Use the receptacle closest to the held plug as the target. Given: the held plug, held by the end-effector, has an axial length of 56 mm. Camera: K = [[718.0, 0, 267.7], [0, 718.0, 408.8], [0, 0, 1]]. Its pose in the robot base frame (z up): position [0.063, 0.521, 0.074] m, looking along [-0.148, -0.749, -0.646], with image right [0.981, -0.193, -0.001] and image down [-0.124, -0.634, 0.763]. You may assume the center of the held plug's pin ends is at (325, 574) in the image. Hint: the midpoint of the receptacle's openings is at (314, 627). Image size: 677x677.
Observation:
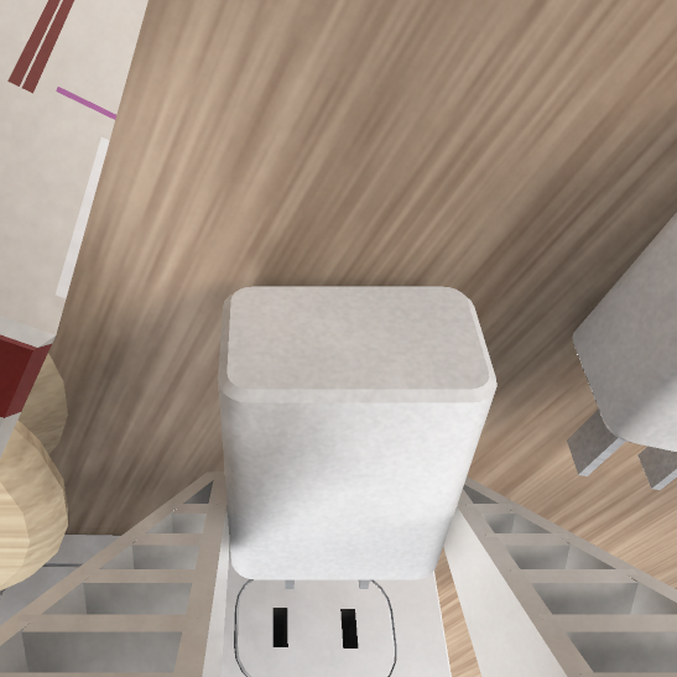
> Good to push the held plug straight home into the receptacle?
No. Swing the held plug's tail end 3.0 degrees right, pivoting on its tip. Move the held plug 4.7 mm closer to the camera. Then push it straight in.
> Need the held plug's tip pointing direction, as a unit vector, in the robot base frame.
[-0.19, -0.98, 0.04]
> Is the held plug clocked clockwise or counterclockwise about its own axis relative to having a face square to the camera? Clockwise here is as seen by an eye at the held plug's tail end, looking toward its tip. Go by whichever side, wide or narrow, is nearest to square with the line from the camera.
counterclockwise
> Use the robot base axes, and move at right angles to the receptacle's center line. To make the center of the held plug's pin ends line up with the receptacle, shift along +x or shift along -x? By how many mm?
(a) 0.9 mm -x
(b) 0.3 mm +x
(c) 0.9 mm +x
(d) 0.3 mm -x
a
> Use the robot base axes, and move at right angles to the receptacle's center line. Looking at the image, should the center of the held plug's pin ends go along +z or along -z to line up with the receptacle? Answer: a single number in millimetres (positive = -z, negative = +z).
-4.6
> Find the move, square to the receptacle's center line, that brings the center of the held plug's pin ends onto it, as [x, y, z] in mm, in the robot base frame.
[-0.9, 0.2, 4.6]
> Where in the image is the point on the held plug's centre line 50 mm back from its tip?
(349, 368)
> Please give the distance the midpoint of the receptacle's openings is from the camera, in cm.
13.8 cm
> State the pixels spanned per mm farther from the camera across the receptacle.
5.2
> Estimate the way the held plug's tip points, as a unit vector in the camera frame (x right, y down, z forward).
[0.00, 0.68, 0.74]
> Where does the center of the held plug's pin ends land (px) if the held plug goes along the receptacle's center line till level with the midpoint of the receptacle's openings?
(318, 604)
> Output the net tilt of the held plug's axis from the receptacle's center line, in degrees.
3.4 degrees
